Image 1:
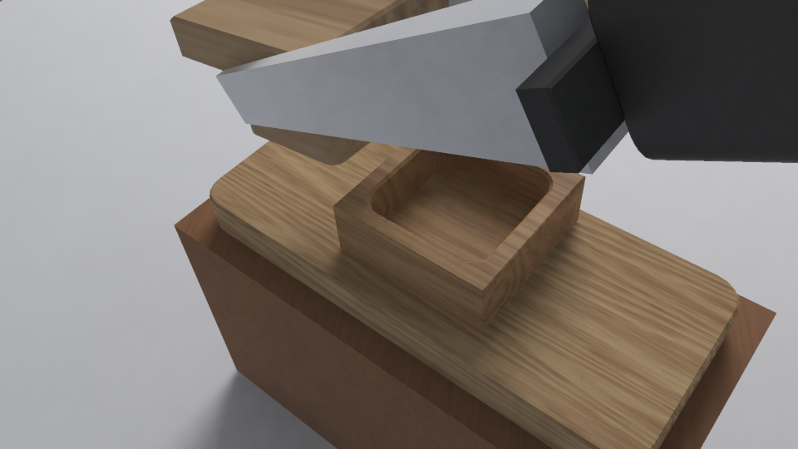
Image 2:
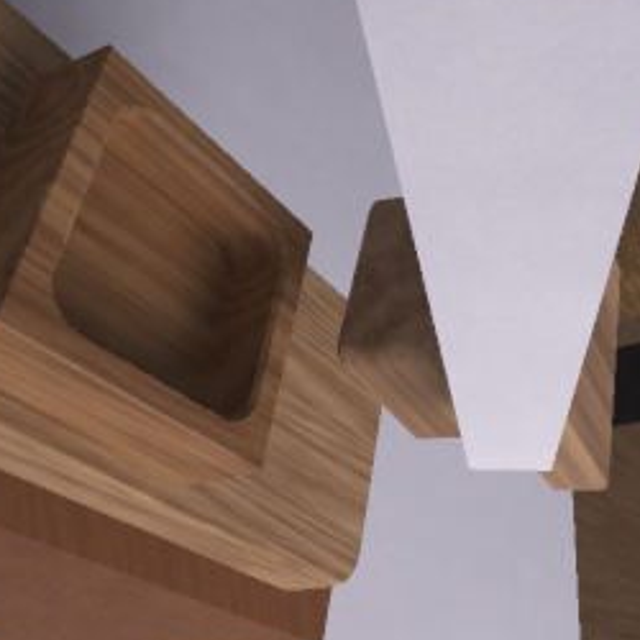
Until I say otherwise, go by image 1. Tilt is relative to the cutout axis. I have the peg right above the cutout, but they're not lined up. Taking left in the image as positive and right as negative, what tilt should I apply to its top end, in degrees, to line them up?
-3°
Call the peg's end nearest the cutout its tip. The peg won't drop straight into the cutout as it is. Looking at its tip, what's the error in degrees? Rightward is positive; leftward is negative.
+3°
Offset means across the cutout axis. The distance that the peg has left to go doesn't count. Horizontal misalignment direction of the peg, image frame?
left
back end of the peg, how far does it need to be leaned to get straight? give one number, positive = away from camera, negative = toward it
-7°
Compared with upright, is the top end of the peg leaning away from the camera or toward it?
away
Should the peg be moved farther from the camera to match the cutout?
No
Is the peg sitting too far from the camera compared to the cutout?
Yes
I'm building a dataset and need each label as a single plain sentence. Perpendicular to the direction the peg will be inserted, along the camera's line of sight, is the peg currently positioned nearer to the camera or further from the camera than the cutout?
It is positioned further from the camera.
